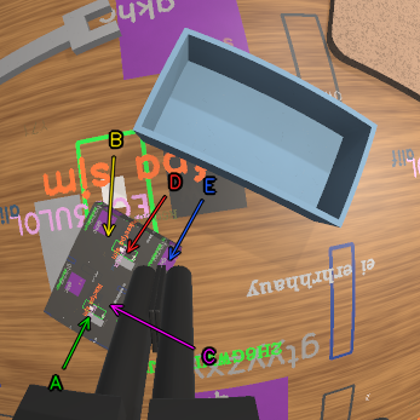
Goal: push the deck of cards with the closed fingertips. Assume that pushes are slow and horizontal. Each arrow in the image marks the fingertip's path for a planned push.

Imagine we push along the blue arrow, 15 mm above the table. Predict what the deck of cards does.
It slides, and turns clockwise by about 10° (seen from above).
